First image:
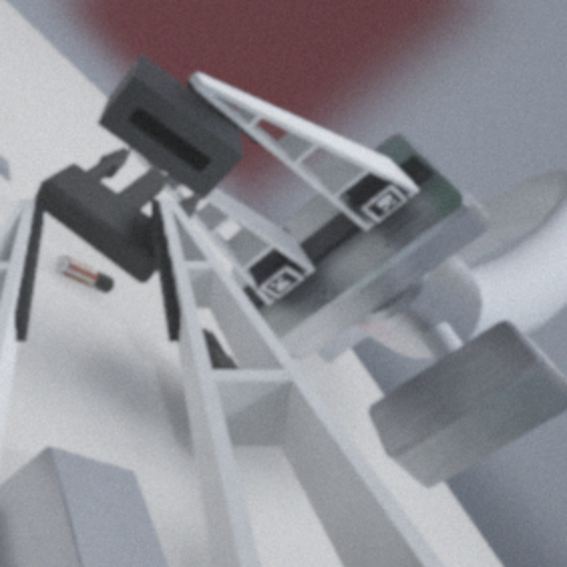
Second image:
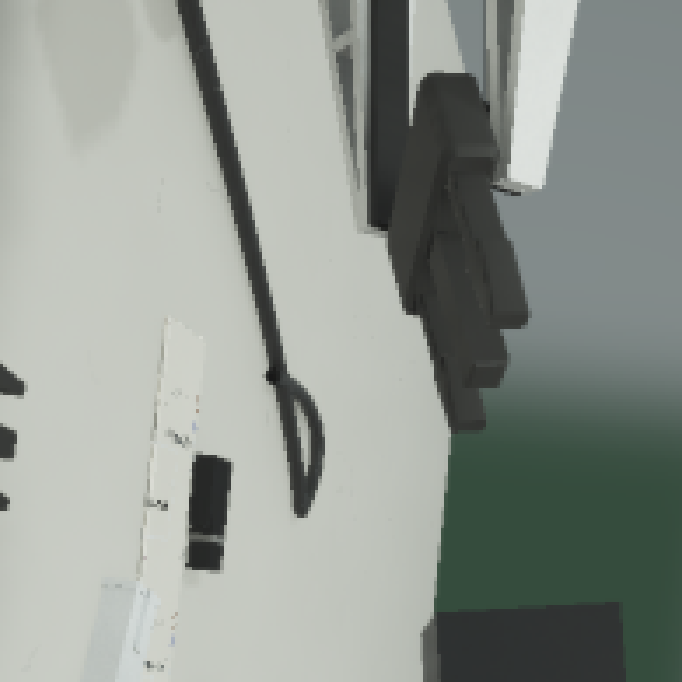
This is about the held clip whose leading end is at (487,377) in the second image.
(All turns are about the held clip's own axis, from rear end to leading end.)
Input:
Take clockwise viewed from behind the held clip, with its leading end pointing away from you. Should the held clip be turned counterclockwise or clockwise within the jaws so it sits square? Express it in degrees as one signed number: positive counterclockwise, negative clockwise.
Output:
26
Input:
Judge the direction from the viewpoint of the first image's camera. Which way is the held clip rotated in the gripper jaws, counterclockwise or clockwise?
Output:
Clockwise
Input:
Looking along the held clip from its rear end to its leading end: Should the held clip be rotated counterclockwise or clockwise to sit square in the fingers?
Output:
Counterclockwise
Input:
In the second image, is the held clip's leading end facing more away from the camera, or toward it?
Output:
Toward
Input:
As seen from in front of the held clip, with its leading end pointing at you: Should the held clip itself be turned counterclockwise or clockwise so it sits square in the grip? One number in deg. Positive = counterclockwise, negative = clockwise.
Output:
-26
